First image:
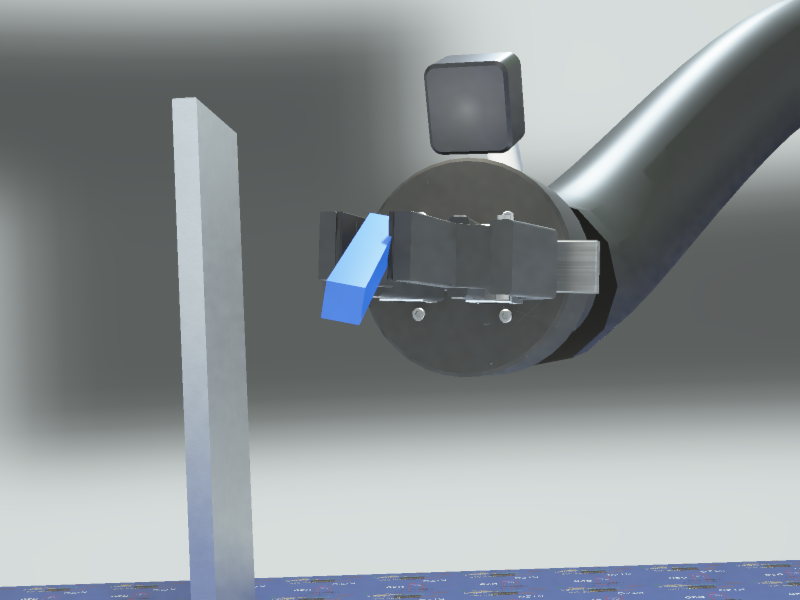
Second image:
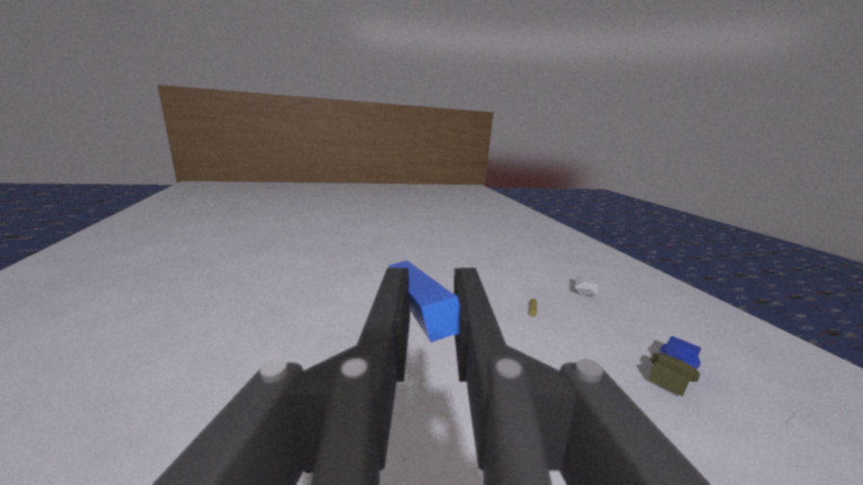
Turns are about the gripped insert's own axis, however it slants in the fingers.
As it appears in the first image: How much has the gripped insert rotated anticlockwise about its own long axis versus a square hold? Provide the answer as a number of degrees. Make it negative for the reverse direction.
-14
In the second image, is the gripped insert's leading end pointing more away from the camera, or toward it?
Away
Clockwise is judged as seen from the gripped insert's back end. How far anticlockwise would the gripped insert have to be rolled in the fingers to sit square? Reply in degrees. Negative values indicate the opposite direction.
-14
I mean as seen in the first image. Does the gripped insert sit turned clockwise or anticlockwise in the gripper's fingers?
Clockwise
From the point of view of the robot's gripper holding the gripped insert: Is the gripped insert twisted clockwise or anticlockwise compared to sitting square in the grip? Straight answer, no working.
Anticlockwise
